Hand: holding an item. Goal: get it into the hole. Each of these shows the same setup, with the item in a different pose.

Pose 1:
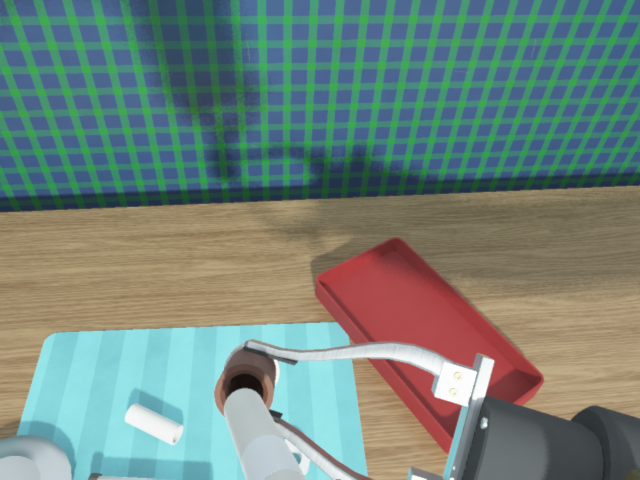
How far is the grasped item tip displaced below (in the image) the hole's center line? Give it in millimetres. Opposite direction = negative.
2
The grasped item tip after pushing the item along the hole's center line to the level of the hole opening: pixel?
(245, 398)

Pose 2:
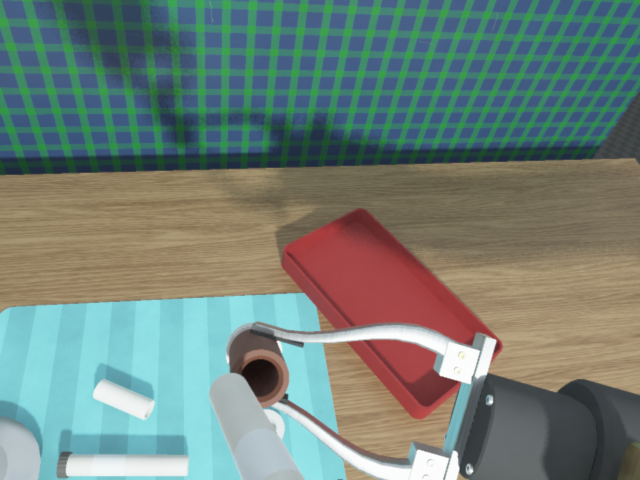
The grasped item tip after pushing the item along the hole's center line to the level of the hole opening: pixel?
(228, 381)

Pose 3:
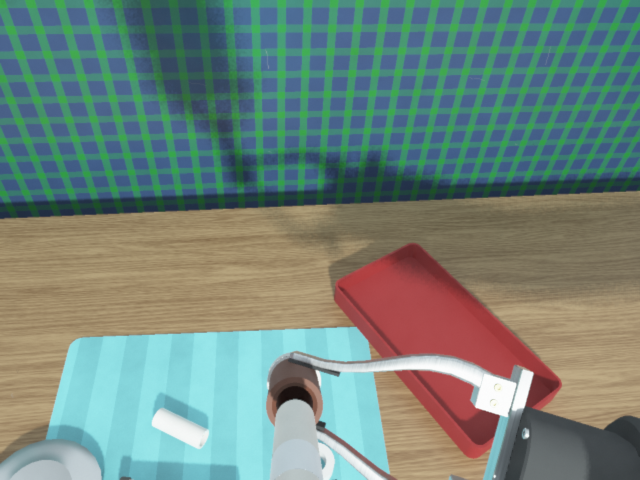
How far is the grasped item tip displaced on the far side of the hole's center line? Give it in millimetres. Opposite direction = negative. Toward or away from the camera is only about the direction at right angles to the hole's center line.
0
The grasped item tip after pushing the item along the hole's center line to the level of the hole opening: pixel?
(294, 405)

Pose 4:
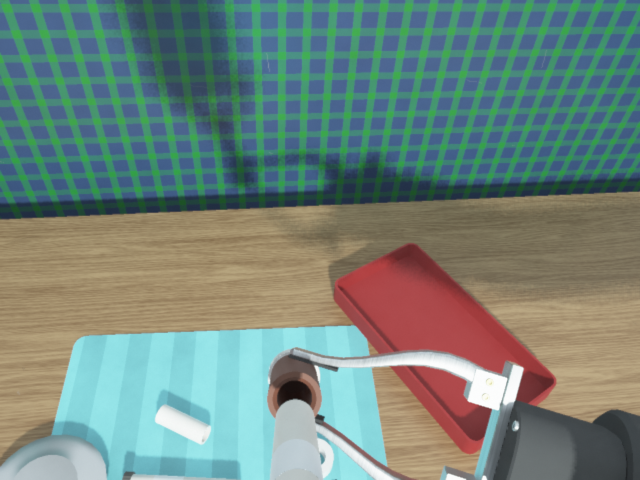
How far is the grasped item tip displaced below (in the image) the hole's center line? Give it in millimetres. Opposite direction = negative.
0
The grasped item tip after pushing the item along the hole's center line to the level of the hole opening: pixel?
(294, 399)

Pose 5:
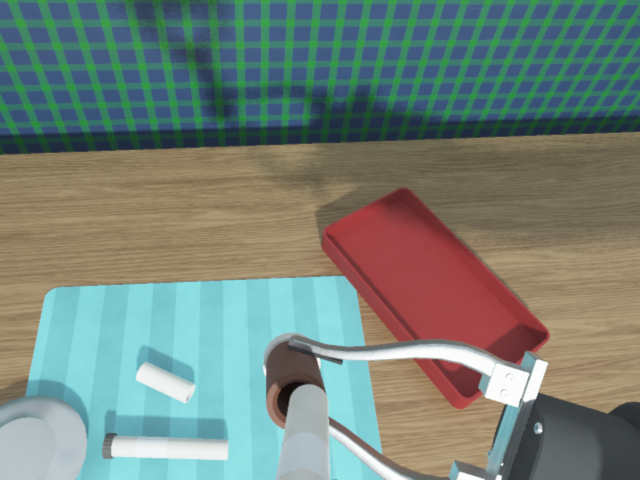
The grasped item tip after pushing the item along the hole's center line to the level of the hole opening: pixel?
(308, 400)

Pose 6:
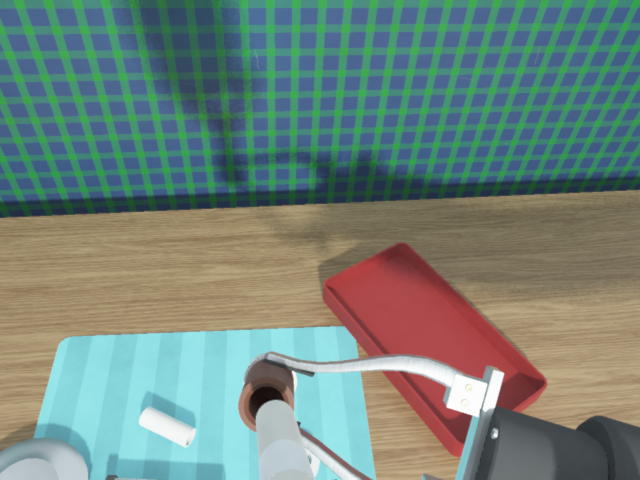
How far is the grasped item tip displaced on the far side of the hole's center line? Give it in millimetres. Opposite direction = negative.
-1
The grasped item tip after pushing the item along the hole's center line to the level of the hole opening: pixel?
(276, 403)

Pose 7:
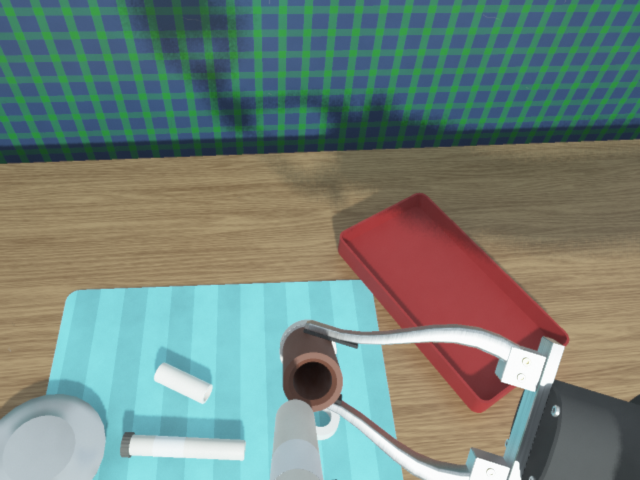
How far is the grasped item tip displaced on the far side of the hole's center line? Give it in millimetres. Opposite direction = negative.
13
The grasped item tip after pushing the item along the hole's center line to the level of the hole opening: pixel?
(294, 414)

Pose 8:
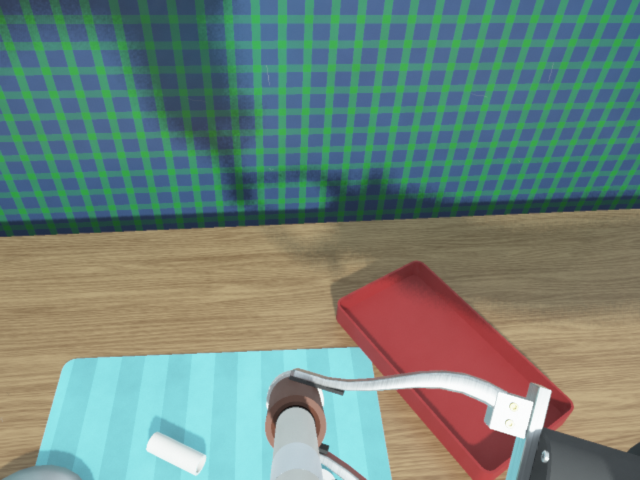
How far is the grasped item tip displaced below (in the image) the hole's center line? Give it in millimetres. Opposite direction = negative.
0
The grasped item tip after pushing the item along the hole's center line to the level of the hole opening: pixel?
(295, 425)
